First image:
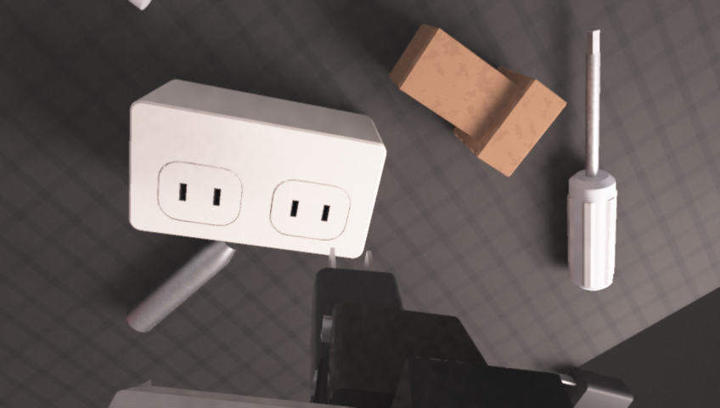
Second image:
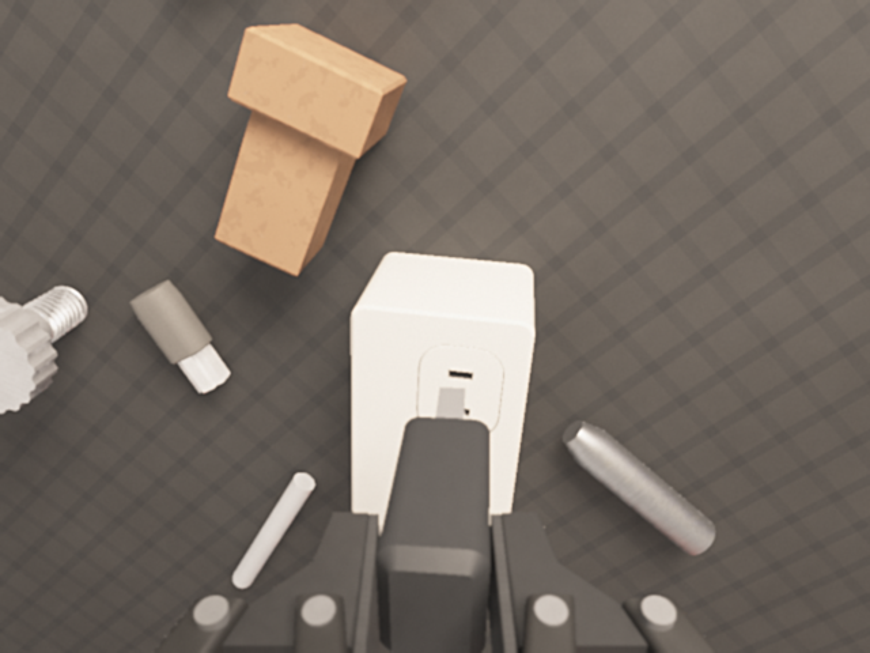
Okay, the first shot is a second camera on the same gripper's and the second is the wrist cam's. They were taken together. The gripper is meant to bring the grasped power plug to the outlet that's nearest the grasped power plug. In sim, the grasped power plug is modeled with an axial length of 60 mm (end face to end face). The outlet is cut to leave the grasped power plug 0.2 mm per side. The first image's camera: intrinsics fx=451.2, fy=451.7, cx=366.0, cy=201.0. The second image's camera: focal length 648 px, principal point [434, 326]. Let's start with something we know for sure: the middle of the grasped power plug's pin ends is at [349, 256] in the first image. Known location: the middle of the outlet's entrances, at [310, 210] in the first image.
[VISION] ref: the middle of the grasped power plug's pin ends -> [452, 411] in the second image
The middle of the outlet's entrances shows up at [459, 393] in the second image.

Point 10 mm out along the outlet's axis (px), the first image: [309, 222]
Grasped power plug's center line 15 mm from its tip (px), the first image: [352, 282]
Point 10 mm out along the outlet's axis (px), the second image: [455, 411]
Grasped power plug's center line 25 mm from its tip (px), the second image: [445, 477]
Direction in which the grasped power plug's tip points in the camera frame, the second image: [0.08, -0.43, 0.90]
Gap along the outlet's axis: 31 mm
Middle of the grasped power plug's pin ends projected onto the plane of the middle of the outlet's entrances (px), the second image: [463, 351]
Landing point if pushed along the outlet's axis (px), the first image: [344, 216]
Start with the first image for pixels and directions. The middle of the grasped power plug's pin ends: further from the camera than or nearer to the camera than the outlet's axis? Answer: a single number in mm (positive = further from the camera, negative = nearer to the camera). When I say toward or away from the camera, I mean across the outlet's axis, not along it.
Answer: 3
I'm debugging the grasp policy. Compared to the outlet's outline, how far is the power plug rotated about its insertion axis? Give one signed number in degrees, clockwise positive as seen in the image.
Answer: -2.8°
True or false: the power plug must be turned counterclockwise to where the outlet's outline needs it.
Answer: False
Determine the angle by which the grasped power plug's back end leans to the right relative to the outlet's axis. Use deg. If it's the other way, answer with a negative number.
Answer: -0.3
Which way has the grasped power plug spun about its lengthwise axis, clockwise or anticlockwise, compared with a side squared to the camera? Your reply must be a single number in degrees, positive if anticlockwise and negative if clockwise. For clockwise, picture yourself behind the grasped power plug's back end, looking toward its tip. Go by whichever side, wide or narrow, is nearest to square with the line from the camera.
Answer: -14.1
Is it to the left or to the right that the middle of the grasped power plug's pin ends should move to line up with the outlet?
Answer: Left
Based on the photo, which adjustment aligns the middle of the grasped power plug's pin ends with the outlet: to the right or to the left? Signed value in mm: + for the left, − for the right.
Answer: 14
